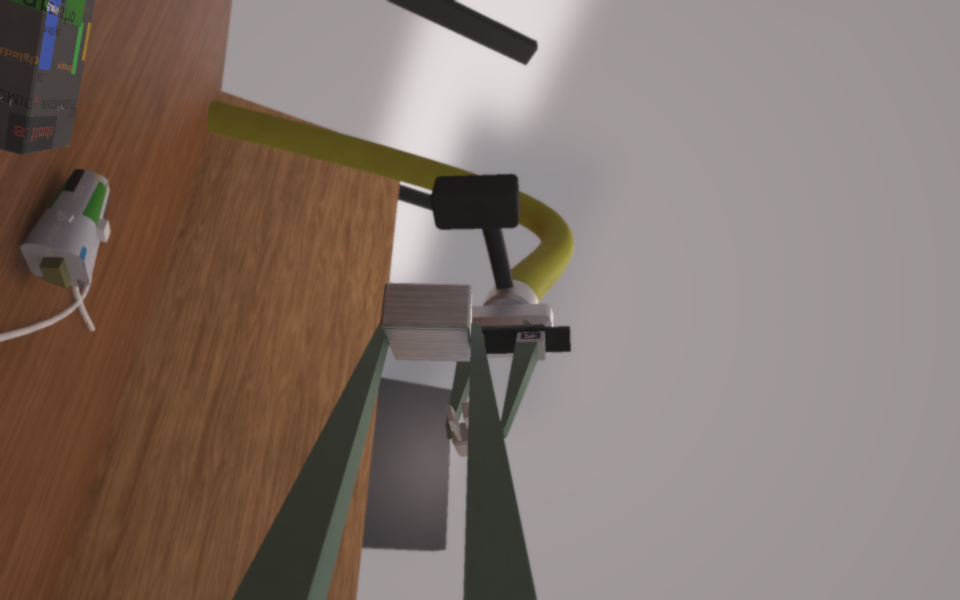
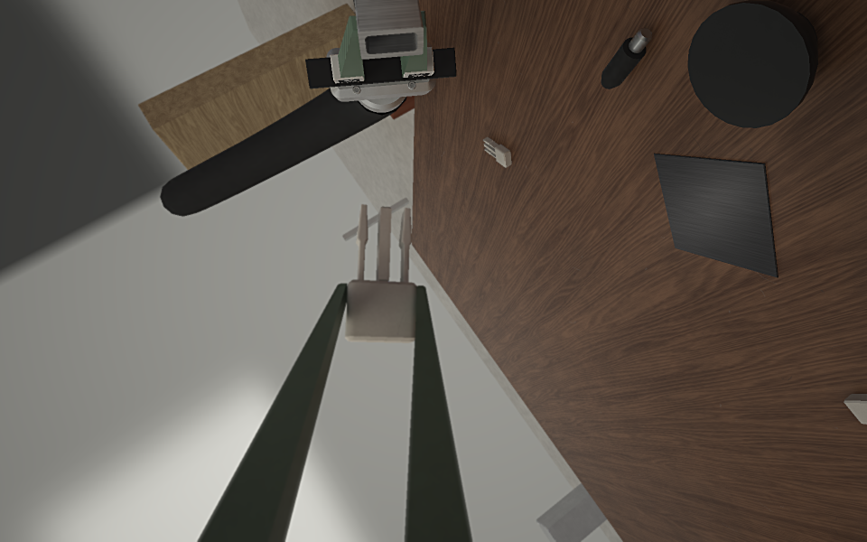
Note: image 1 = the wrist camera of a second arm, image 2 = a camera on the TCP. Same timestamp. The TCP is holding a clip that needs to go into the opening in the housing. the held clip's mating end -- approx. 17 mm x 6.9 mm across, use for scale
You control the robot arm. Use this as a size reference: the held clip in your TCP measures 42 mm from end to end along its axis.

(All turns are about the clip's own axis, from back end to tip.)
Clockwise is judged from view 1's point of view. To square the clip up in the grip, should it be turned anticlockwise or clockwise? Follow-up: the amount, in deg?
clockwise, 11°
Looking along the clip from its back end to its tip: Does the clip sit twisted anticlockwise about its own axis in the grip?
no
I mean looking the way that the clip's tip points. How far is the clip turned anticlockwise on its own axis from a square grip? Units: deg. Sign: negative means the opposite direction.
-11
